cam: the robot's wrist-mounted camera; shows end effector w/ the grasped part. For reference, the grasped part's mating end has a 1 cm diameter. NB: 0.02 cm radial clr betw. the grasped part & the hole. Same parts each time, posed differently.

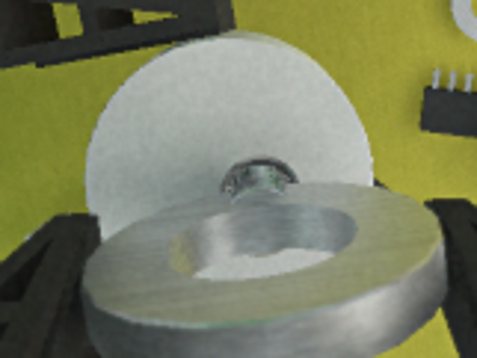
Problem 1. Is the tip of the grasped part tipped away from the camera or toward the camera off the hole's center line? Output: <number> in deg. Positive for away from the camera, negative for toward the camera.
0
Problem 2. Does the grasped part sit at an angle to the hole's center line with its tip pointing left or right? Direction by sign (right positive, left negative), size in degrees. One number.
0
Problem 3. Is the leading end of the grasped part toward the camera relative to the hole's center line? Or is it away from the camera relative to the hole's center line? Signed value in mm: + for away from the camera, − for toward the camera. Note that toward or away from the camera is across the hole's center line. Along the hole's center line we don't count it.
0.0
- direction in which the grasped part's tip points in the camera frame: [-0.02, -0.13, 0.99]

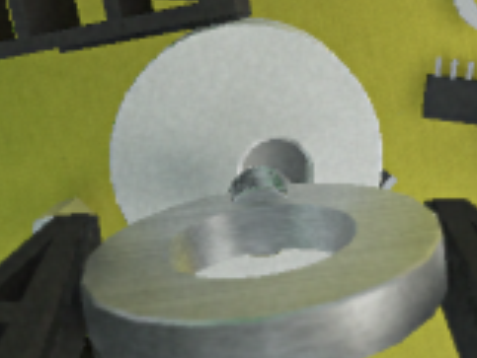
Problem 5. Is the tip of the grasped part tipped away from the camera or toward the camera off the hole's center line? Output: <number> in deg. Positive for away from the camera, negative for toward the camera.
1
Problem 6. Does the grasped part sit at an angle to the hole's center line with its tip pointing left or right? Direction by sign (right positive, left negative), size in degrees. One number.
0
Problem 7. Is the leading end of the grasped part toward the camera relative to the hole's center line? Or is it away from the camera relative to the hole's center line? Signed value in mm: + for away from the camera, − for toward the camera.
1.5
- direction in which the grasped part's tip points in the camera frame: [-0.02, -0.13, 0.99]

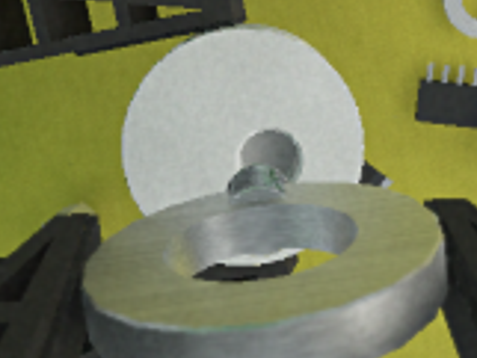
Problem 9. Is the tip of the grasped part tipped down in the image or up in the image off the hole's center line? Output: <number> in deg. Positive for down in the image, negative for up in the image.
-1
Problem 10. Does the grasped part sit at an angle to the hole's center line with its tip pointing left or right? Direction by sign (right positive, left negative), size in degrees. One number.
-1
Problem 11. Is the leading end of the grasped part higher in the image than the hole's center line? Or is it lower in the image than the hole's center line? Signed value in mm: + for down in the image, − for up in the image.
-0.2
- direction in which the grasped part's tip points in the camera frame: [-0.04, -0.15, 0.99]

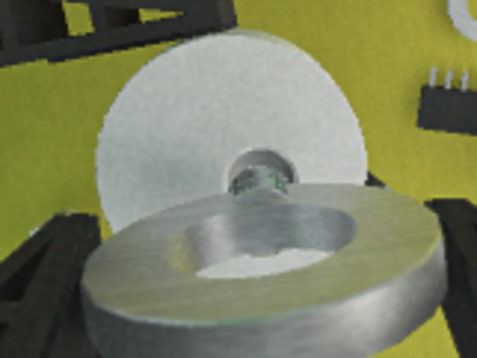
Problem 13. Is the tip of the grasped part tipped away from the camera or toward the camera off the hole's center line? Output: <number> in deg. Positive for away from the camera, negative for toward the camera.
0
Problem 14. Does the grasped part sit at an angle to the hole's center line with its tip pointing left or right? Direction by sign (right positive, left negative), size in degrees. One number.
0
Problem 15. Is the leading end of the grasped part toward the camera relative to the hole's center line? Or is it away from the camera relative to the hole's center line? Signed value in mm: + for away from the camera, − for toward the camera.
0.0
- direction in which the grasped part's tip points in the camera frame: [-0.02, -0.13, 0.99]

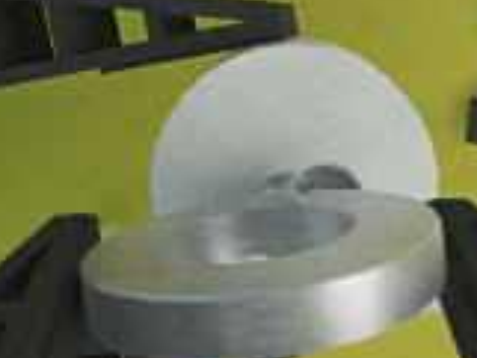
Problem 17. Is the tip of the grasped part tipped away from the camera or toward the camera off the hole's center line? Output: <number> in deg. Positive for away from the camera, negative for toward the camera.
3
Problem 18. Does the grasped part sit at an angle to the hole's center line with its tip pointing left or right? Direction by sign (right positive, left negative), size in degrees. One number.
8
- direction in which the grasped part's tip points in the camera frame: [0.17, -0.07, 0.98]

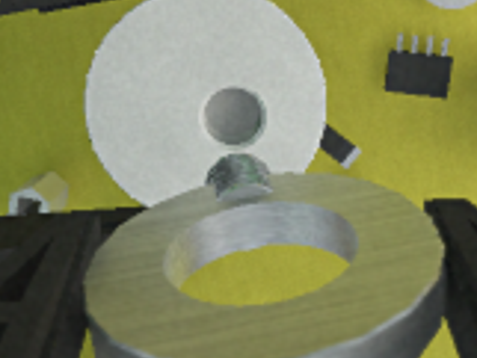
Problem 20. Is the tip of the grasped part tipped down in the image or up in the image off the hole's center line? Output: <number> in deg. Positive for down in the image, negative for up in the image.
-6
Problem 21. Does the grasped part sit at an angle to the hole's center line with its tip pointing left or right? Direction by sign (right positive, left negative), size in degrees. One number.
-6
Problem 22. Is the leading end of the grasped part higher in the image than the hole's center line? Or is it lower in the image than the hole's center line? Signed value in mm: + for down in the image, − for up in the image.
4.4
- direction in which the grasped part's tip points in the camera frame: [-0.16, -0.26, 0.95]

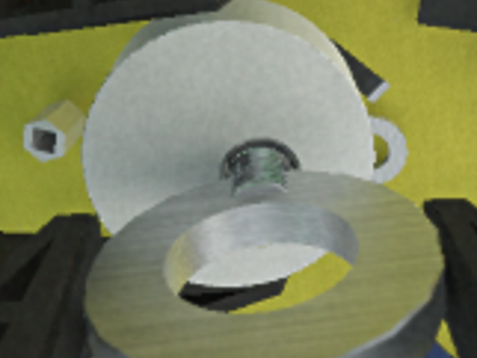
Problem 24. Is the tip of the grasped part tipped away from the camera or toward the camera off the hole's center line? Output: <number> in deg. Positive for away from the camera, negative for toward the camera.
0
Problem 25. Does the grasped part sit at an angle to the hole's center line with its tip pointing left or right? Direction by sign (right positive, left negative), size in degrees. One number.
0
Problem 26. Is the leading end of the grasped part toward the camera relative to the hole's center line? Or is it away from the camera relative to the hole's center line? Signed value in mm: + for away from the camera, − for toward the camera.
0.1
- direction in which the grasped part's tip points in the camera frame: [-0.03, -0.31, 0.95]

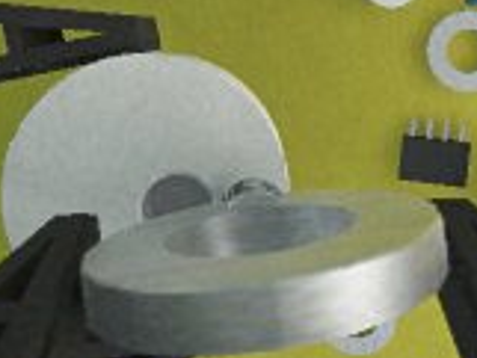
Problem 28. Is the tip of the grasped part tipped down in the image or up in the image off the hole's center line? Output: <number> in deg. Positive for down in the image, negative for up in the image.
2
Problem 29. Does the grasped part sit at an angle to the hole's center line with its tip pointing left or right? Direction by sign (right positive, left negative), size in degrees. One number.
-3
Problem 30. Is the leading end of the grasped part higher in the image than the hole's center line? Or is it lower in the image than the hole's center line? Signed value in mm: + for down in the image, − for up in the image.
-0.2
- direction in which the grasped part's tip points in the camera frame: [-0.07, -0.01, 1.00]
